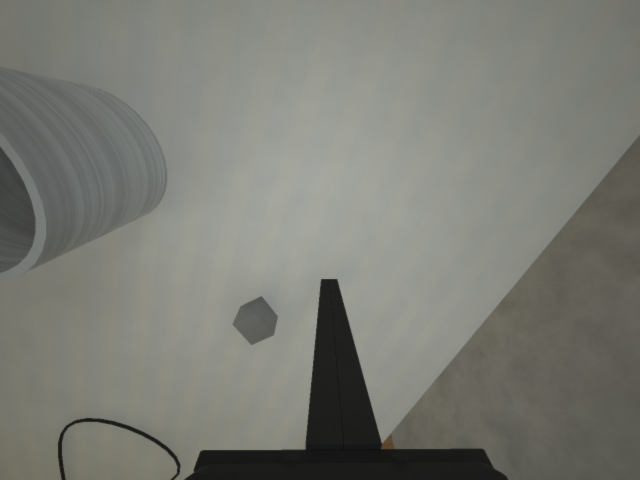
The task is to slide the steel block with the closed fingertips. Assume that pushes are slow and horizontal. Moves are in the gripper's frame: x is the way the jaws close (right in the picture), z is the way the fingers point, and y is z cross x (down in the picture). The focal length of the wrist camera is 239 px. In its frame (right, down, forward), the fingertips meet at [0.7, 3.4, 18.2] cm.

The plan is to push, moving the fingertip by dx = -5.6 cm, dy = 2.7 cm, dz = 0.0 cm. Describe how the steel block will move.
It slides, and turns counterclockwise by about 20° (seen from above).
